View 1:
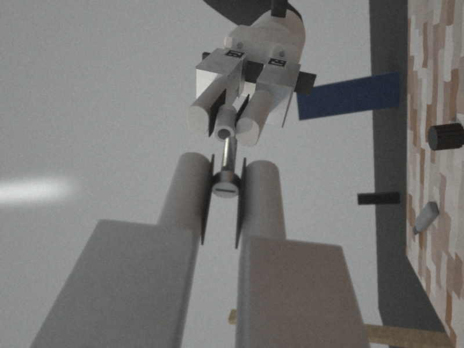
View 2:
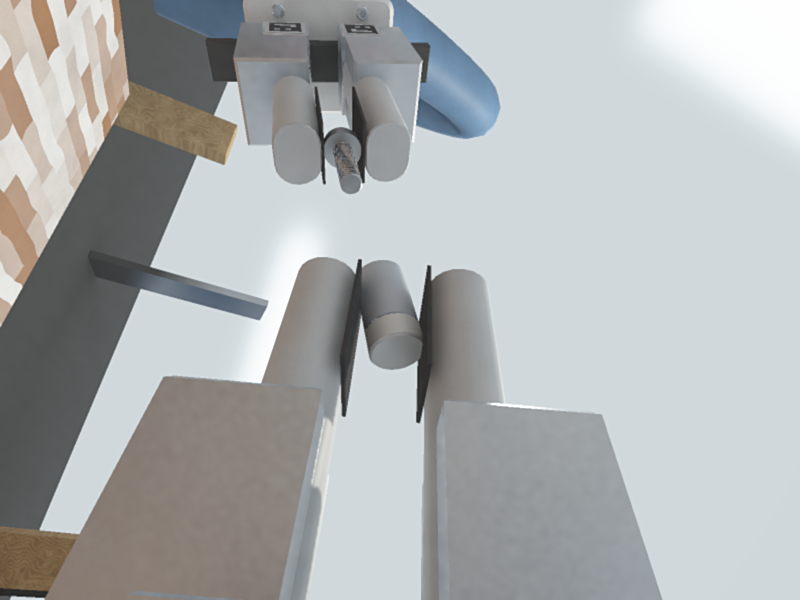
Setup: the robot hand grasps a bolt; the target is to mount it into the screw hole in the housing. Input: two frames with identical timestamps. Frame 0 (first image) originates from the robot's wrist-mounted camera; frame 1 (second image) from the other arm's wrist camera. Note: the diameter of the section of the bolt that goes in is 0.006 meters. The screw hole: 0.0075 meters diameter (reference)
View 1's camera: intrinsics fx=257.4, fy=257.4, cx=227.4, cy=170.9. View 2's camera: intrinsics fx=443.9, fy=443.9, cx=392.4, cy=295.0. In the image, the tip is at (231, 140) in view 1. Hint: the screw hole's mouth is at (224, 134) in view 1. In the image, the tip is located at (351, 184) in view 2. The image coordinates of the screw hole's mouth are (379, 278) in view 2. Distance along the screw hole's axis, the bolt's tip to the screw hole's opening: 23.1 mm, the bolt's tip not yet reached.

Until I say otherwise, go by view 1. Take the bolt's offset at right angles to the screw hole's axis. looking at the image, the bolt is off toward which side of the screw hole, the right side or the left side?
the right side
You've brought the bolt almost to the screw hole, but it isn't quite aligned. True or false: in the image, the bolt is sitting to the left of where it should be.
False
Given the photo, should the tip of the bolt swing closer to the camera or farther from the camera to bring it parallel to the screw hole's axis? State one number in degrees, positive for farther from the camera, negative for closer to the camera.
5.1
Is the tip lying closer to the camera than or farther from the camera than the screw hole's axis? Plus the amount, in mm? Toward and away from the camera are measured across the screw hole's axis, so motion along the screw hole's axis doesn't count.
Closer, 13.1 mm
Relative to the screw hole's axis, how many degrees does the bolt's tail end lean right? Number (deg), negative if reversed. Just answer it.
-0.2
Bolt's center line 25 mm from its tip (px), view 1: (226, 182)
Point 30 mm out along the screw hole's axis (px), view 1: (218, 170)
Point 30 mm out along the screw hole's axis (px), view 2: (363, 211)
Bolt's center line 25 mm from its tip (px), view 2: (342, 149)
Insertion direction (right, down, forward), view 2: [0.18, 0.68, -0.71]
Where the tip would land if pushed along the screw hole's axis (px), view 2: (363, 236)
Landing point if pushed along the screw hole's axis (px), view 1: (234, 114)
